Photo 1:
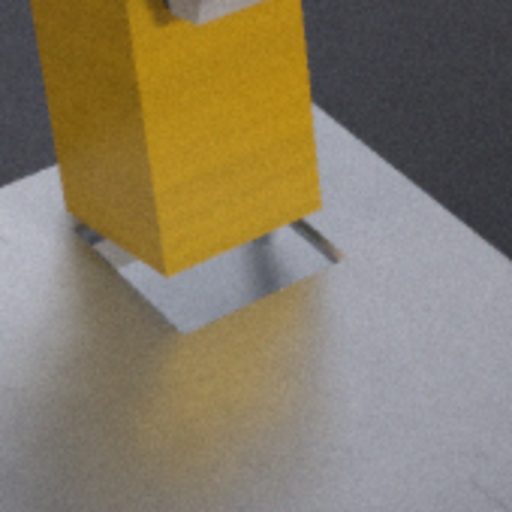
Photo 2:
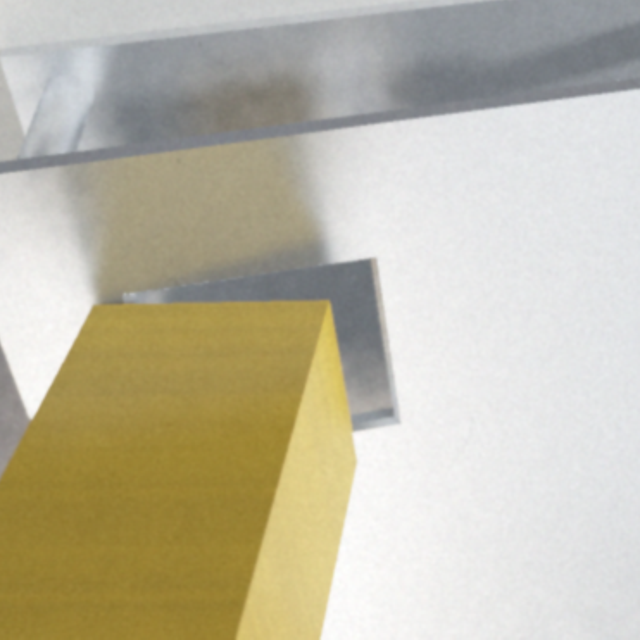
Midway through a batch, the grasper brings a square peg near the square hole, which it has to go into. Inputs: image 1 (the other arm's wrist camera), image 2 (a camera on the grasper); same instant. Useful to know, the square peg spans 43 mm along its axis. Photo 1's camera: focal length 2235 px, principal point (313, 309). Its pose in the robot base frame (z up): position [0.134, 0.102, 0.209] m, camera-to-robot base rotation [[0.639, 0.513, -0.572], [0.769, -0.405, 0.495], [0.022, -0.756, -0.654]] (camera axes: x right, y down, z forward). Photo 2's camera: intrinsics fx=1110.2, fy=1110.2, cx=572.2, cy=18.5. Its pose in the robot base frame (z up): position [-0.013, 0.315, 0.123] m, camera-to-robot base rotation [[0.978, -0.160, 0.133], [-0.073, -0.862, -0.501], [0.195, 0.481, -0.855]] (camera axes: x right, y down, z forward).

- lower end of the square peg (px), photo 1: (192, 210)
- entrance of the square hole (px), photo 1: (208, 242)
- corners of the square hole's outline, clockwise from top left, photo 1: (78, 228), (231, 163), (340, 256), (184, 330)
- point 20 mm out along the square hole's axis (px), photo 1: (207, 107)
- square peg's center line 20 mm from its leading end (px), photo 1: (172, 60)
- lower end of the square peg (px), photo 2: (231, 387)
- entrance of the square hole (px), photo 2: (271, 364)
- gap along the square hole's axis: 2.5 mm
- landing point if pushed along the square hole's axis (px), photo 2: (233, 368)
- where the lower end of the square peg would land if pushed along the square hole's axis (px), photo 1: (193, 226)

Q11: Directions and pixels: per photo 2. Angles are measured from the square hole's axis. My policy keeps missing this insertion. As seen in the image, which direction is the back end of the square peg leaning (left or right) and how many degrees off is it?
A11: Left, 11 degrees

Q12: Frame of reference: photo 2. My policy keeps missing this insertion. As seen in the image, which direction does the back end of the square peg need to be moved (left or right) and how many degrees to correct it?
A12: Right, 11 degrees
